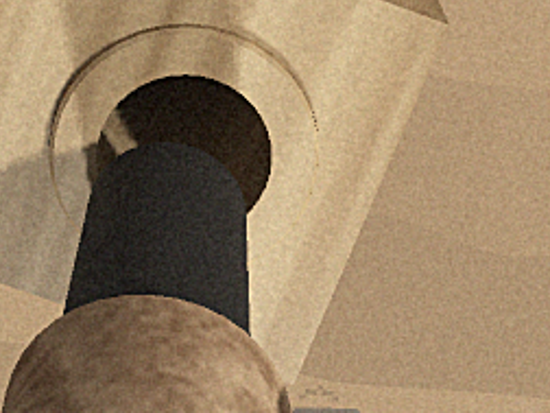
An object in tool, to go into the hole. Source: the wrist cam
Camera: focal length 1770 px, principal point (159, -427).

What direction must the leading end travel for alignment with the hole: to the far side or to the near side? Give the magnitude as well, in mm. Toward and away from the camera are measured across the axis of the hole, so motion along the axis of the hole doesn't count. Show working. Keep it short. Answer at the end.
Leading end at (166, 213), hole at (184, 157)
Gap along the axis ≈ 2.8 mm
Pushed straight in, it lands at (166, 197)
Its miss has a component of 38.4 px to the far side
Scale that way ≈ 10.66 px/mm
Offset = 38.4 / 10.66 = 3.6 mm
Answer: Near side, 3.6 mm
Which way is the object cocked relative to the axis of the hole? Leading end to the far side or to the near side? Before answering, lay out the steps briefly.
Leading end at (166, 213)
20 mm back along its center line: (152, 368)
If it were straight, that would be at (171, 350)
The difference has a component of 17.4 px to the far side
At about 12.21 px/mm, that's 17.4 / 12.21 = 1.4 mm
Its back end leans asin(1.4 / 20) = 4° that way, so its leading end points to the near side
Answer: Near side
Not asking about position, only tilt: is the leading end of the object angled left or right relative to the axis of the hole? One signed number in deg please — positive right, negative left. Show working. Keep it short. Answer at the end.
Leading end at (166, 213)
20 mm back along its center line: (152, 368)
If it were straight, that would be at (171, 350)
The difference has a component of 19.7 px left
At about 13.3 px/mm, that's 19.7 / 13.3 = 1.5 mm
Its back end leans asin(1.5 / 20) = 4° that way, so its leading end points right
Answer: 4
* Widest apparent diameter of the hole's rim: 176 px
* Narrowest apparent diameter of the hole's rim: 163 px
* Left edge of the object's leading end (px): (88, 213)
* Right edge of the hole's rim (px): (272, 153)
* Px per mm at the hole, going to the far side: 10.7
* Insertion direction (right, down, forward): [-0.01, -0.16, 0.99]
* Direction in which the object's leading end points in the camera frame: [0.06, -0.23, 0.97]
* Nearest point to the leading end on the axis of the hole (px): (185, 173)
